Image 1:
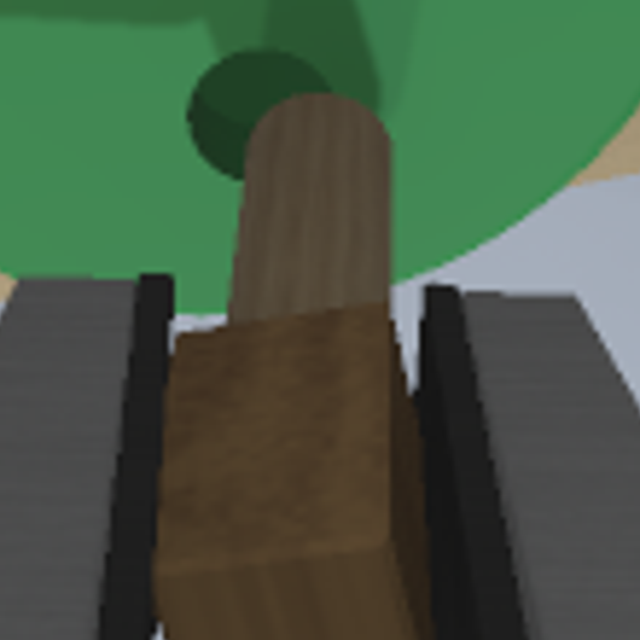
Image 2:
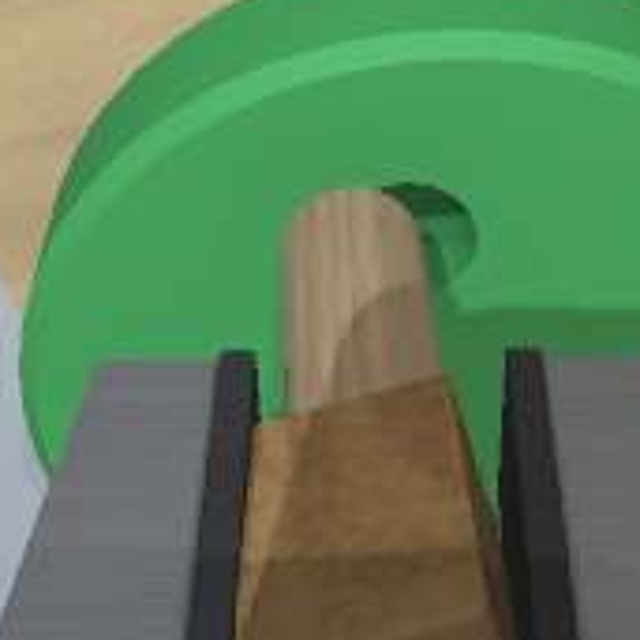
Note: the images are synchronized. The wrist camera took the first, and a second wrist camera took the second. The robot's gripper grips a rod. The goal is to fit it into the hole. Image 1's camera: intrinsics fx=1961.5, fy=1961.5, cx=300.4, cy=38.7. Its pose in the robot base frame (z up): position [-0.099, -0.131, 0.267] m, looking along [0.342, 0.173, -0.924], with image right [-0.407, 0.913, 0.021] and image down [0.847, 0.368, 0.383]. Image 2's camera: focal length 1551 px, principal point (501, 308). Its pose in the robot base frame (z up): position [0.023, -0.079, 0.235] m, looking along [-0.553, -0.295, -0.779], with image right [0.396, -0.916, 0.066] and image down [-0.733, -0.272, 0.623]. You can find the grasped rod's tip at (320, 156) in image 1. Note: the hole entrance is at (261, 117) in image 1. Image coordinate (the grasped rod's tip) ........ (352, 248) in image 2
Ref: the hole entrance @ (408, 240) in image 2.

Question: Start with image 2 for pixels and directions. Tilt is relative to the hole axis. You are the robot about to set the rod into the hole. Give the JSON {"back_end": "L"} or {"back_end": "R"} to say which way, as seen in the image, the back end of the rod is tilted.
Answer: {"back_end": "R"}
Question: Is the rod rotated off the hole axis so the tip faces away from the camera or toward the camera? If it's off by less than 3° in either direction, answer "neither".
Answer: Away
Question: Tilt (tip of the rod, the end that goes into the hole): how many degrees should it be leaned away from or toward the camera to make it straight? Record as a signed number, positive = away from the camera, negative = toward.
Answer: -6°
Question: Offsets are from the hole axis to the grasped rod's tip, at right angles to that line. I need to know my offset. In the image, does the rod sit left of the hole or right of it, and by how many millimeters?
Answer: Left of it, 4.3 mm
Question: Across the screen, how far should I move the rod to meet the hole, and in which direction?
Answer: 4.3 mm to the right
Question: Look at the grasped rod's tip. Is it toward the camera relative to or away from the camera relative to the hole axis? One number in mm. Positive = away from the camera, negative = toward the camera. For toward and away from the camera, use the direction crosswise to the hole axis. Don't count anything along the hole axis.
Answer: -1.5
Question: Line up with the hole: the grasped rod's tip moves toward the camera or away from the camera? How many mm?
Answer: Away, 1.5 mm
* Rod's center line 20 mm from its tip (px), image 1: (310, 320)
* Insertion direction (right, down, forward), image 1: [-0.02, -0.38, 0.92]
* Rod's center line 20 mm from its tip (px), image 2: (366, 401)
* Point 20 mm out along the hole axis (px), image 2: (413, 409)
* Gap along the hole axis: 3.1 mm
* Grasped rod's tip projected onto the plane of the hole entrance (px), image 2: (352, 224)
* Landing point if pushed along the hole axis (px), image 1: (319, 138)
